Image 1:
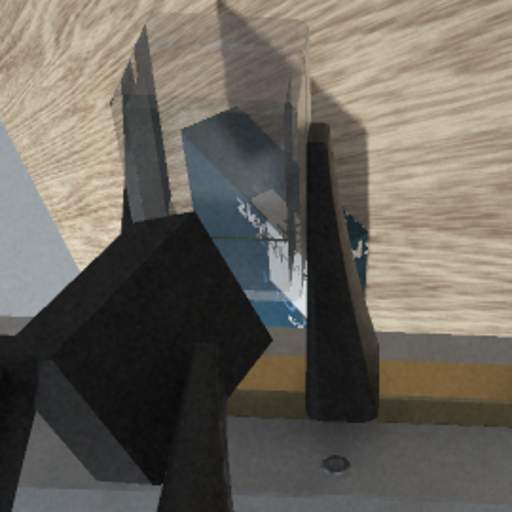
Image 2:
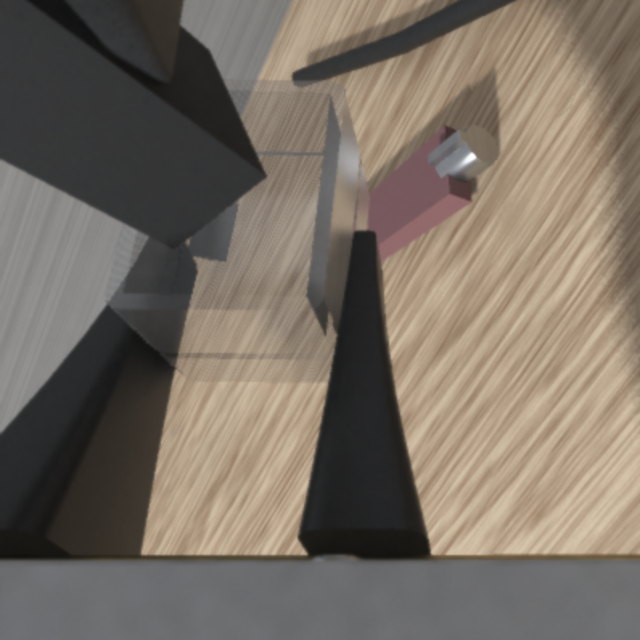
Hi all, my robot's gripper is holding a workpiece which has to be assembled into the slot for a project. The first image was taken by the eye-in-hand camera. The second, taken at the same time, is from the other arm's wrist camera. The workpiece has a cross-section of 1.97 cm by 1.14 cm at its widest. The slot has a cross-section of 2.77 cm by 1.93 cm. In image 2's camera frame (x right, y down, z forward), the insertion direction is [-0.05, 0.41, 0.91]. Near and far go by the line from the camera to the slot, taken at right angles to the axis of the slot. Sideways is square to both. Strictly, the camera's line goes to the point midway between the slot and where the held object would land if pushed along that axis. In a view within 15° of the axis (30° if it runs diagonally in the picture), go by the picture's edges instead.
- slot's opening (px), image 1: (214, 208)
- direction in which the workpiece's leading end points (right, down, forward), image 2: [0.37, 0.32, 0.87]
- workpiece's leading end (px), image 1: (206, 280)
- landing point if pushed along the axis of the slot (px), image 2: (231, 209)

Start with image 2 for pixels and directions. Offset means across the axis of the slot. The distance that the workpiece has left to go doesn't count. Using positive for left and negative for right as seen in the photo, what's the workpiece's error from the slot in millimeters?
+1.5 mm

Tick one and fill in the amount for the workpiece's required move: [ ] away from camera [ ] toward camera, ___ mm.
Away from camera, 2.8 mm
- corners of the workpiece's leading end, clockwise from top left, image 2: (137, 119), (210, 59), (264, 178), (181, 244)
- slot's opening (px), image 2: (233, 186)
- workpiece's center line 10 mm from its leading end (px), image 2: (112, 88)
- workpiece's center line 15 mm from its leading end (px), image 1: (138, 356)
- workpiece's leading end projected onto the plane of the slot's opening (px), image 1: (218, 227)

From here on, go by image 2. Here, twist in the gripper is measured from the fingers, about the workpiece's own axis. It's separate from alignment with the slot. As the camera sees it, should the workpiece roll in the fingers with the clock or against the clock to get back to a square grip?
with the clock

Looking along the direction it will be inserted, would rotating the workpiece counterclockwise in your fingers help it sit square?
No
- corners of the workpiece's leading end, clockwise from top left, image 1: (139, 223), (195, 212), (270, 334), (215, 338)
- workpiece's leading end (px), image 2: (196, 147)
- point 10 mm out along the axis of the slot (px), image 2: (205, 130)

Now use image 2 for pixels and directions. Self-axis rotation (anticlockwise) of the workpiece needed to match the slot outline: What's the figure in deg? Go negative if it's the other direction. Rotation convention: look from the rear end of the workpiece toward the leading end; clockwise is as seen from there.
-28.4
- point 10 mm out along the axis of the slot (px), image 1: (204, 253)
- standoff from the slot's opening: 11.4 mm
